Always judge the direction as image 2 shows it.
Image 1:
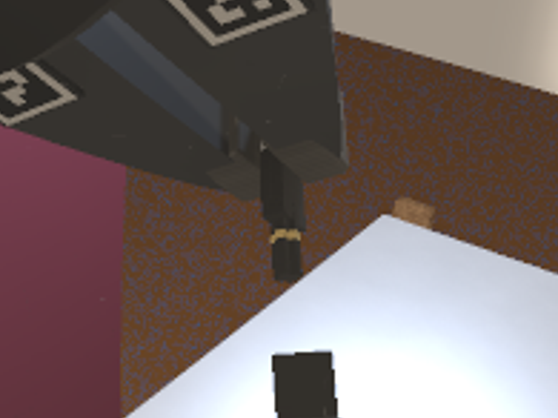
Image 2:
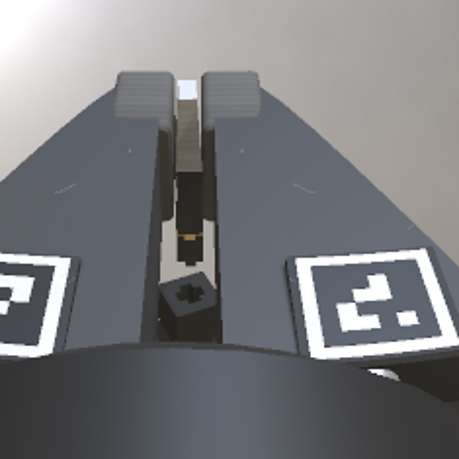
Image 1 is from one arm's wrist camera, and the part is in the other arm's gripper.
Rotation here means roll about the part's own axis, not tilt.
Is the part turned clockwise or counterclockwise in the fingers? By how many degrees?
2 deg counterclockwise
